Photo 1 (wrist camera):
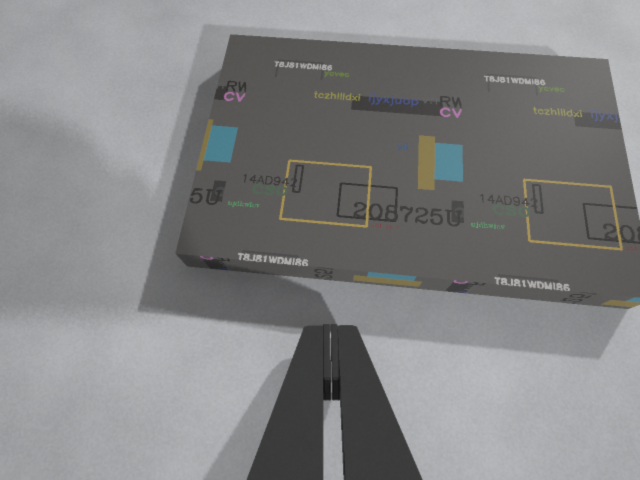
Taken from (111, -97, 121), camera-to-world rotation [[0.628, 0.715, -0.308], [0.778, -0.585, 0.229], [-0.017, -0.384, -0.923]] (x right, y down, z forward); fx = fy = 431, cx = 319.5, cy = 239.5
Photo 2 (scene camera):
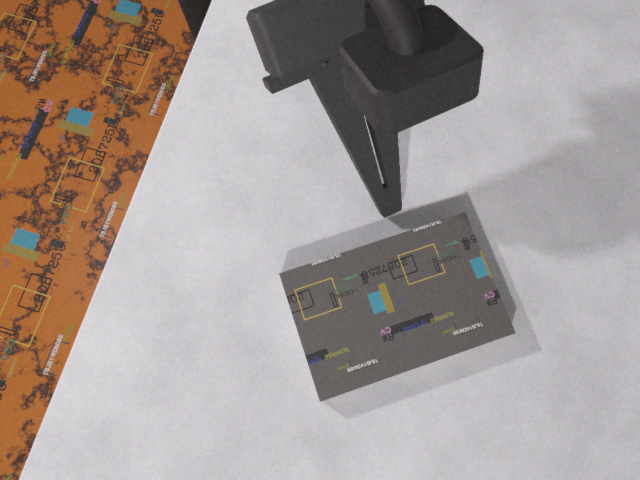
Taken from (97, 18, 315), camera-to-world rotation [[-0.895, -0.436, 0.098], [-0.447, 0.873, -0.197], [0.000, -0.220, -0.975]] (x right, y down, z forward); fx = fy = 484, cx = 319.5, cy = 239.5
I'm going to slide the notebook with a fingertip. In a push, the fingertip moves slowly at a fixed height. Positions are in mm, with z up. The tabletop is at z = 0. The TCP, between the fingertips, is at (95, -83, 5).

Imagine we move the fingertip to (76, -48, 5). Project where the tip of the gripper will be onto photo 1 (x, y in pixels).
(381, 211)

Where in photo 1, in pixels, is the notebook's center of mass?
(408, 157)

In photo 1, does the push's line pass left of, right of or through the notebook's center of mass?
Through it

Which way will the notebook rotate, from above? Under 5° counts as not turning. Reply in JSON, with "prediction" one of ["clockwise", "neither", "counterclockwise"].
{"prediction": "neither"}

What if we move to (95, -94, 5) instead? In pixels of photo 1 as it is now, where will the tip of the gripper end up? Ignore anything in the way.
(298, 360)

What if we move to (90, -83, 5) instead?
(319, 319)
